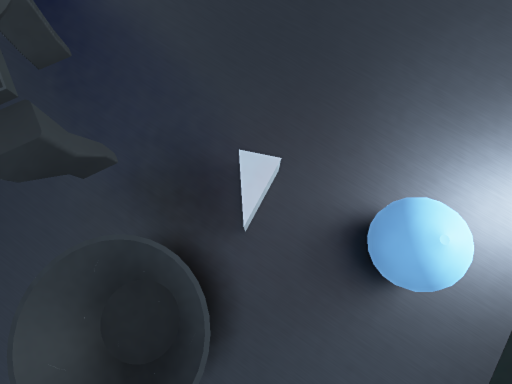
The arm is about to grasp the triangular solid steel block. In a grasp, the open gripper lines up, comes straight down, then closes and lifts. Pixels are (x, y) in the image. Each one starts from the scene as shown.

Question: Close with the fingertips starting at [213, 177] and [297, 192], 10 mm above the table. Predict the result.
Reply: It's held firmly, and lifts cleanly.

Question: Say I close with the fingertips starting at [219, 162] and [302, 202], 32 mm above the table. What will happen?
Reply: It's held firmly, and lifts cleanly.

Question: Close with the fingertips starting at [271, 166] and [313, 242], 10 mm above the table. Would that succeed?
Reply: No

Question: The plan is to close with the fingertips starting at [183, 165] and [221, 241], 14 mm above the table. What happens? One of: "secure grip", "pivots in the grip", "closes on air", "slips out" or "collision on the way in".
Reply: closes on air

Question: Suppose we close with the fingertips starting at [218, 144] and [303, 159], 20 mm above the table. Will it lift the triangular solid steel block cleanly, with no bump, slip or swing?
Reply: Yes.

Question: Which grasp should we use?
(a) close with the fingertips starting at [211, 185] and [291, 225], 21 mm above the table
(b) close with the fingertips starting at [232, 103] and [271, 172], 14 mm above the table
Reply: (a)
